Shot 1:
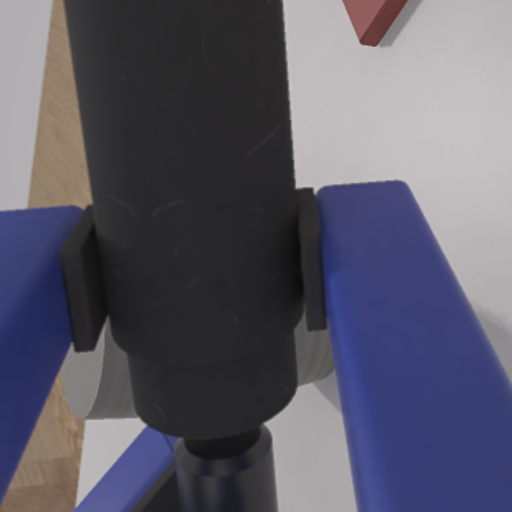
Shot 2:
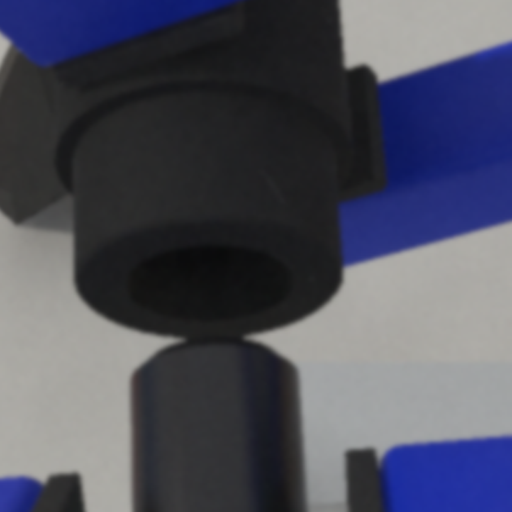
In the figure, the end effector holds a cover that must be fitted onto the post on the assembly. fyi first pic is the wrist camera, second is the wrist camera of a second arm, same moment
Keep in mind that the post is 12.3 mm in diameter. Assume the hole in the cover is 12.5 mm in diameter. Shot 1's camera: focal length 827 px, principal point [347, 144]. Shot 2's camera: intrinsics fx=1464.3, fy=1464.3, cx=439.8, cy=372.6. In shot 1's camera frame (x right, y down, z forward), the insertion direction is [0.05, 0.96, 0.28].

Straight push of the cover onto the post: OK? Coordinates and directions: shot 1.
Yes. It's lined up and straight, so push it straight on.
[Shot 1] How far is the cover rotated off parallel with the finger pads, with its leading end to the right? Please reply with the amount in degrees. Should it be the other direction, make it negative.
0.0
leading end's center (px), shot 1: [217, 390]
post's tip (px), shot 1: [222, 435]
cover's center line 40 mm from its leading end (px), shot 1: [183, 70]
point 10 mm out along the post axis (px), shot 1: [215, 364]
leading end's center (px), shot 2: [211, 285]
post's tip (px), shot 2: [214, 363]
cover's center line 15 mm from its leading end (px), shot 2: [204, 115]
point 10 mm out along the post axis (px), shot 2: [210, 243]
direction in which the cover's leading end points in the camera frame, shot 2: [0.10, 0.92, -0.39]
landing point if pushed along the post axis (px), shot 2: [214, 363]
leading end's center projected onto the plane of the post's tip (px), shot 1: [222, 435]
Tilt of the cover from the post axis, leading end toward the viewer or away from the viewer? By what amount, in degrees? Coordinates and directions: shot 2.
0.0°
